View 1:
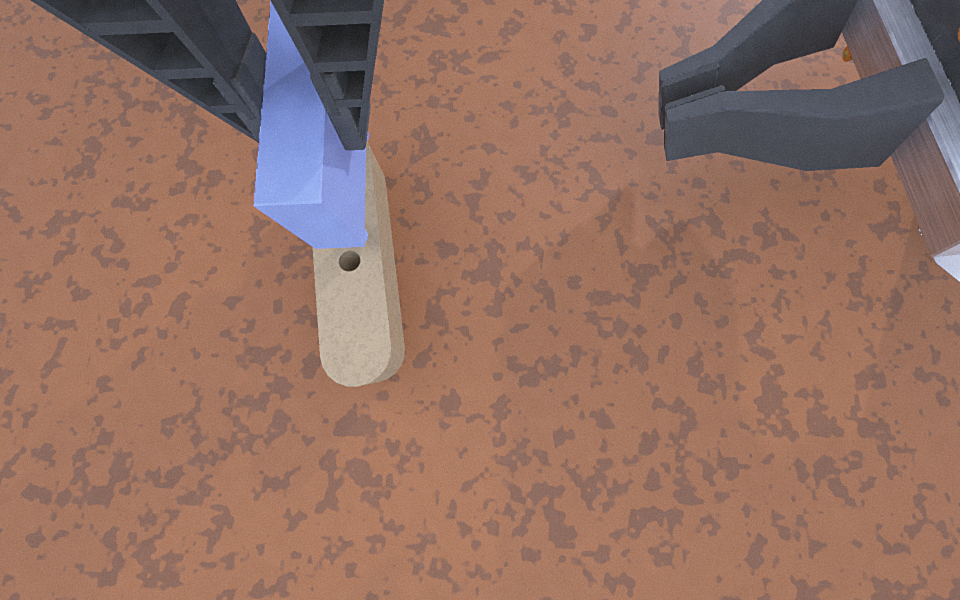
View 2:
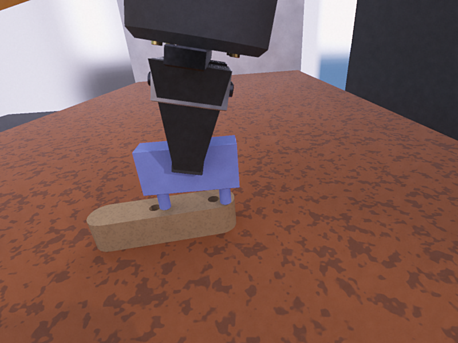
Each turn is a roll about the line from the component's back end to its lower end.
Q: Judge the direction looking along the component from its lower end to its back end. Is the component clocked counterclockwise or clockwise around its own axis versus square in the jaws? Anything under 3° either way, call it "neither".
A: neither
